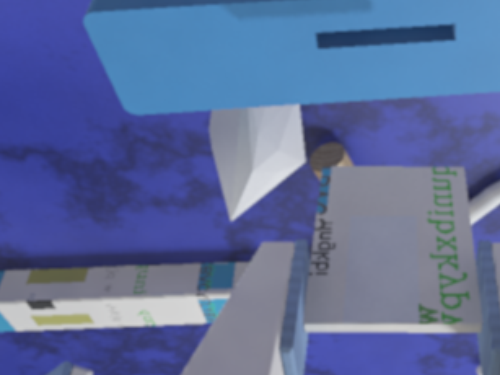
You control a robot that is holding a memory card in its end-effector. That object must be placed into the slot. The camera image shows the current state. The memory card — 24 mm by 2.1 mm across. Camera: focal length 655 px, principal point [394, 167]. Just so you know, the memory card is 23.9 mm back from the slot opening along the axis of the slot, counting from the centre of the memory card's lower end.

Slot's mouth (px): [386, 36]
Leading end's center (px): [393, 170]
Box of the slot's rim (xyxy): [314, 23, 456, 49]
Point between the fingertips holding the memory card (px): [393, 263]
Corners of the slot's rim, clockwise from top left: [314, 32], [456, 23], [455, 40], [317, 49]
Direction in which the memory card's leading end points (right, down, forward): [0.00, -0.66, 0.75]
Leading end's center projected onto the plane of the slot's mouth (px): [386, 78]
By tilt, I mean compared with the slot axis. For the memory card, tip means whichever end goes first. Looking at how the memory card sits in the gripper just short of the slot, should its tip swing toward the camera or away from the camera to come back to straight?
Its tip should swing 8° toward the camera.
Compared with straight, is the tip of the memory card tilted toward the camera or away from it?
The tip is tilted 8° away from the camera.
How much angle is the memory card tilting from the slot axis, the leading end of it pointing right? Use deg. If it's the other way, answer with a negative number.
3
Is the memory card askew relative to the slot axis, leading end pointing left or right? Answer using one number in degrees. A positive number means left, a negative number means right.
-3
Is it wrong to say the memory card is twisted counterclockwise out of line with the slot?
Yes
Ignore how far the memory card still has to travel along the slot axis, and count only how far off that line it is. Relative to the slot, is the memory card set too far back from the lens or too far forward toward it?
Too far back from the lens, 10.0 mm.
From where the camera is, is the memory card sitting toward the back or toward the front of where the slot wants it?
back
